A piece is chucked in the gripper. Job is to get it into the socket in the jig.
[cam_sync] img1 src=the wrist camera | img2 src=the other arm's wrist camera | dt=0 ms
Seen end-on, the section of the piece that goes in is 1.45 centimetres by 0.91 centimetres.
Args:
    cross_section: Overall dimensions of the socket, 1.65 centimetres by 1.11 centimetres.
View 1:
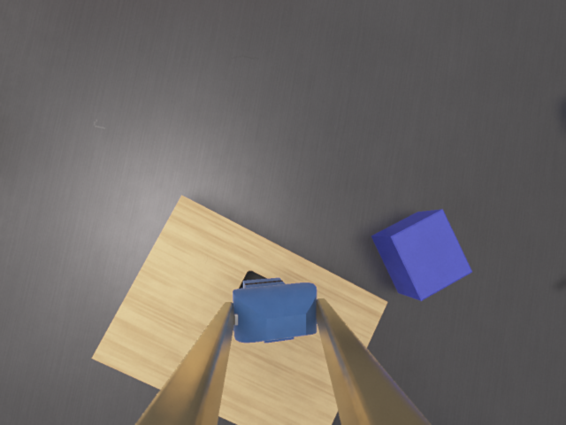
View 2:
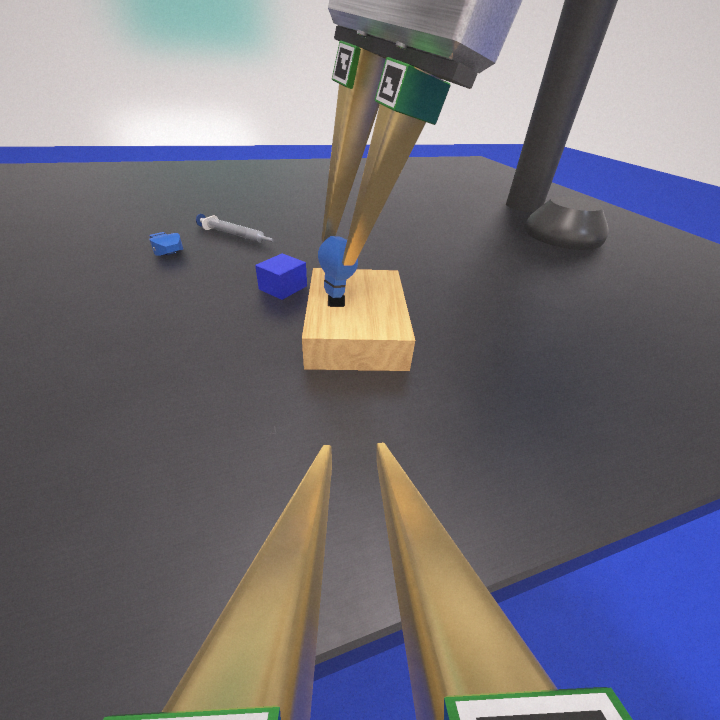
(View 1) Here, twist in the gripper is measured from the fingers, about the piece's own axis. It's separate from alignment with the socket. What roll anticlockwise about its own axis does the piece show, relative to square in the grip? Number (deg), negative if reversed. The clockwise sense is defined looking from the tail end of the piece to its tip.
-1
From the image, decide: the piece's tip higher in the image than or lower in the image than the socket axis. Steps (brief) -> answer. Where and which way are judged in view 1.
Tip at (259, 287), socket at (260, 291)
Gap along the axis ≈ 5.6 mm
Pushed straight in, it lands at (258, 285)
Its miss has a component of 6.6 px toward the top of the picture
Scale that way ≈ 2.47 px/mm
Offset = 6.6 / 2.47 = 2.7 mm
=> higher
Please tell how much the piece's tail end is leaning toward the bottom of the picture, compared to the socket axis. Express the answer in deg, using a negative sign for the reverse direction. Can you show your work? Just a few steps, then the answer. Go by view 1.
Tip at (259, 287)
30 mm back along its center line: (279, 315)
If it were straight, that would be at (268, 300)
The difference has a component of 16.1 px toward the bottom of the picture
At about 3.18 px/mm, that's 16.1 / 3.18 = 5.1 mm
Its tail end leans asin(5.1 / 30) = 10° that way, so its tip points toward the top of the picture
=> 10
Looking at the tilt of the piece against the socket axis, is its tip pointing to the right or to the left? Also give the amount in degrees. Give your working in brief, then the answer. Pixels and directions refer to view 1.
Tip at (259, 287)
30 mm back along its center line: (279, 315)
If it were straight, that would be at (268, 300)
The difference has a component of 10.6 px to the right
At about 3.11 px/mm, that's 10.6 / 3.11 = 3.4 mm
Its tail end leans asin(3.4 / 30) = 7° that way, so its tip points to the left
=> 7° left
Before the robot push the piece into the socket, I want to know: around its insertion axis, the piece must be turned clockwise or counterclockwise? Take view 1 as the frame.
Clockwise
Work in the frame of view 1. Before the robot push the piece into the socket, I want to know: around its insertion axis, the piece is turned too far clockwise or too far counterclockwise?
Too far counterclockwise
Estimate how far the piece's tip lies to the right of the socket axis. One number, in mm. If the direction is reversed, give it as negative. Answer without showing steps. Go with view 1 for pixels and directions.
-1.0
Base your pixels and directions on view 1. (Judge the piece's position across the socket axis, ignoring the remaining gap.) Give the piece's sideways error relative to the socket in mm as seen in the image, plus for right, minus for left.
-1.0 mm
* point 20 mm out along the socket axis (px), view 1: (266, 300)
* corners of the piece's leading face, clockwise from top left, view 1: (246, 280), (272, 278), (272, 293), (246, 296)
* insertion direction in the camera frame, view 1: [-0.15, 0.06, 0.99]
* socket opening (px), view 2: (336, 300)
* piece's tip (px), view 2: (333, 294)
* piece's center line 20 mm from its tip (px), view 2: (336, 266)
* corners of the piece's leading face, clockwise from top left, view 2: (326, 292), (333, 292), (341, 297), (333, 297)
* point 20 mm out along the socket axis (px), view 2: (336, 274)
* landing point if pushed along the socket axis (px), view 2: (333, 301)
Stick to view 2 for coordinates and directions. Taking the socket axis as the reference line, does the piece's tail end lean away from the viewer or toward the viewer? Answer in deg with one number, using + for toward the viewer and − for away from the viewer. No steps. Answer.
-10
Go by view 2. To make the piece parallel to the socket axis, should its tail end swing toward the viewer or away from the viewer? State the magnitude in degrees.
10° toward
